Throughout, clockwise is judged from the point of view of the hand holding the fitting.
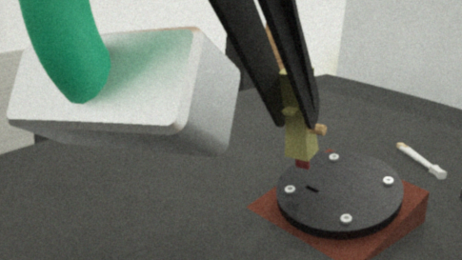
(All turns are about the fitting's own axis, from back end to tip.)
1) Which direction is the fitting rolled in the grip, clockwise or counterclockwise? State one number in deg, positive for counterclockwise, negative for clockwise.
-12.9
